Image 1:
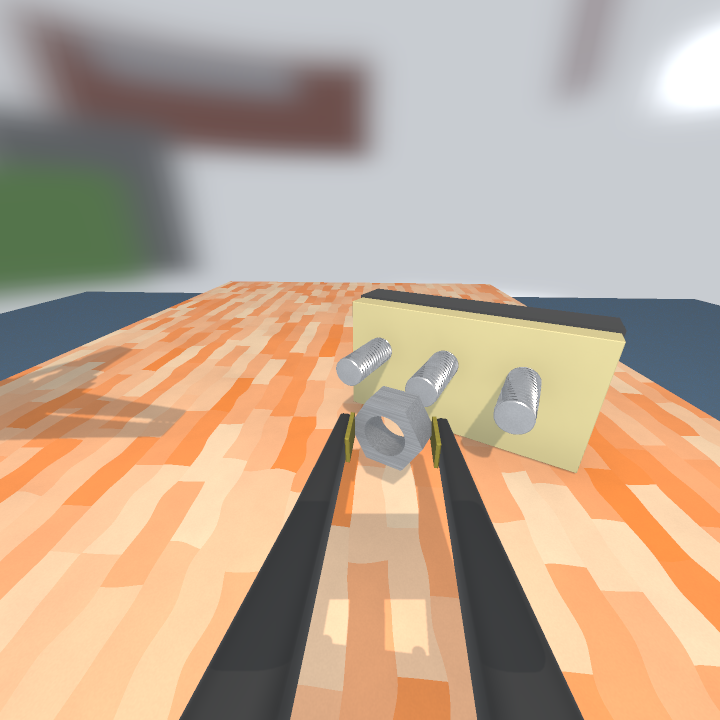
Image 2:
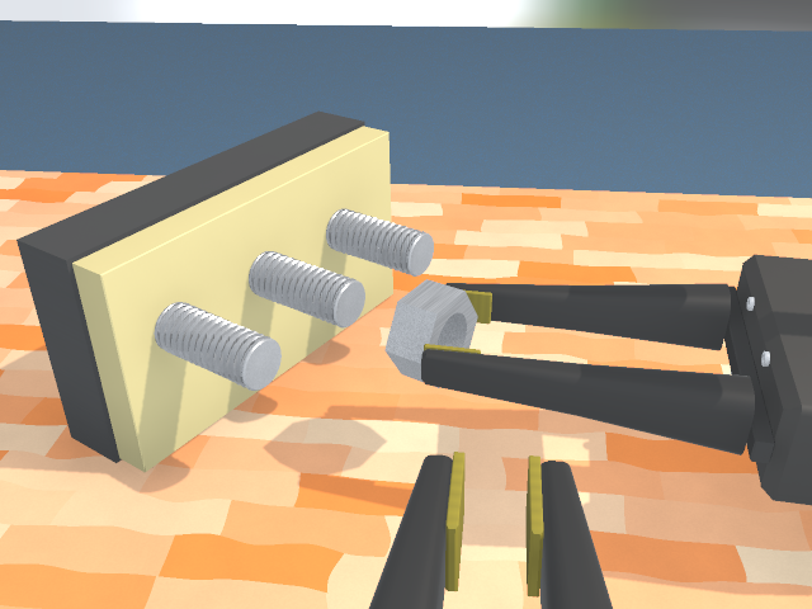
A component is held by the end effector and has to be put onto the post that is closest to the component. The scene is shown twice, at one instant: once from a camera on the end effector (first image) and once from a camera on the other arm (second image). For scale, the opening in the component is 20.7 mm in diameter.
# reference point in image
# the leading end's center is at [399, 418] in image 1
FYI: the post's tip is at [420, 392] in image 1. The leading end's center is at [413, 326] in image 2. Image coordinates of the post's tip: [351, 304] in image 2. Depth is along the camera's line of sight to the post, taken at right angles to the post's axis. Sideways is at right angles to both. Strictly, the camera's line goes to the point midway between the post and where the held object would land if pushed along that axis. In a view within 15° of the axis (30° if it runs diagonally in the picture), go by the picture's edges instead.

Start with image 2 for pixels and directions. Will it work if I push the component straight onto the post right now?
Yes. It's lined up and straight, so guide it straight on.
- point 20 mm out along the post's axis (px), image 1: [406, 409]
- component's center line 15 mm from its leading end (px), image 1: [386, 434]
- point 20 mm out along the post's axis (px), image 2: [392, 319]
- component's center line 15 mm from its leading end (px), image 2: [447, 338]
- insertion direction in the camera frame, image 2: [-0.82, -0.29, 0.50]
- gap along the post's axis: 29.4 mm
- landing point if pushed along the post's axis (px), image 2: [351, 304]
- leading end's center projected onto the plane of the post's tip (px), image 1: [420, 392]
